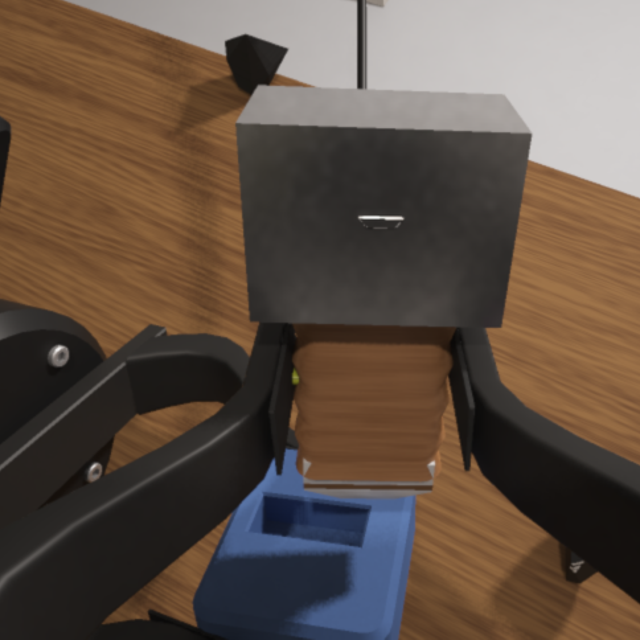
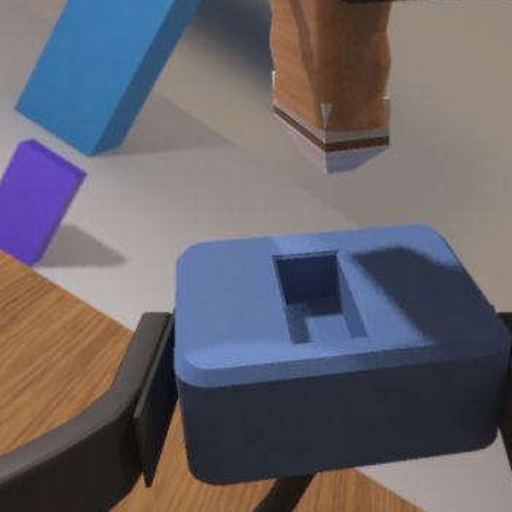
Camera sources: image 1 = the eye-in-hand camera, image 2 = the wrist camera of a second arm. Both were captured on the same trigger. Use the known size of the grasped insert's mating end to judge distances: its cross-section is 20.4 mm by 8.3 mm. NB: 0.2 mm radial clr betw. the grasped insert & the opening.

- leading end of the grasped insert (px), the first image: (367, 490)
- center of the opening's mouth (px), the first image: (309, 518)
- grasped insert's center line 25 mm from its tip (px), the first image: (372, 372)
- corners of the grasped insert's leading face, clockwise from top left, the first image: (341, 482), (393, 482), (393, 499), (340, 498)
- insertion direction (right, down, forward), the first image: [0.01, 0.87, 0.49]
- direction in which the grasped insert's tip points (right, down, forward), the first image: [-0.04, 0.86, 0.50]
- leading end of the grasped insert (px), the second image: (327, 162)
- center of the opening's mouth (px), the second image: (318, 292)
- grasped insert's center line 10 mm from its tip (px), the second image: (326, 86)
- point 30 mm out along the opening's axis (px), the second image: (315, 52)
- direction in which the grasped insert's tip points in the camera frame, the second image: [0.01, 0.89, 0.45]
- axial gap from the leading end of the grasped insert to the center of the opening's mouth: 12.8 mm
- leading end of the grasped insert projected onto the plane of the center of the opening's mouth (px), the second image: (328, 247)
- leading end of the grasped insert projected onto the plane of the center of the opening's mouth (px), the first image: (368, 542)

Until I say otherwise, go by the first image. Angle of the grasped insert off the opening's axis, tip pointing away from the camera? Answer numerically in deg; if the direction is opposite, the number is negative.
1

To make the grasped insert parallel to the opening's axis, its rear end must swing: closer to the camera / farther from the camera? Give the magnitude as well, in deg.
1 deg farther

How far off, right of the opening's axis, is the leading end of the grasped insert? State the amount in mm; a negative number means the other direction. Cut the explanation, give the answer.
10.5

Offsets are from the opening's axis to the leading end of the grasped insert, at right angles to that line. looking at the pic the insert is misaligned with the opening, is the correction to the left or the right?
to the left

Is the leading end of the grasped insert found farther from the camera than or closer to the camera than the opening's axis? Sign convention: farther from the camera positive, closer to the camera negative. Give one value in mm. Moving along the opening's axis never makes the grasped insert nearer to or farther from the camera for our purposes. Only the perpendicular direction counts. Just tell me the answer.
-6.5

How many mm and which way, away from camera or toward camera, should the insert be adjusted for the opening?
6.5 mm away from the camera.

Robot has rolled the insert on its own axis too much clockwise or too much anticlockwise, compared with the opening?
anticlockwise

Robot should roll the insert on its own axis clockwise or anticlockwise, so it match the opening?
clockwise

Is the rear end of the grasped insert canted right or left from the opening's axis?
right

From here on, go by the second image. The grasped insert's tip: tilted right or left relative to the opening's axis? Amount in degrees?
0 deg

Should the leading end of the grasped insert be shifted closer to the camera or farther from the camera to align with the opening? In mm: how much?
12.2 mm closer

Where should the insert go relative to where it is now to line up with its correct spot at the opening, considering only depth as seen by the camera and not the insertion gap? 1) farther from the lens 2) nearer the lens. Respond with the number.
2
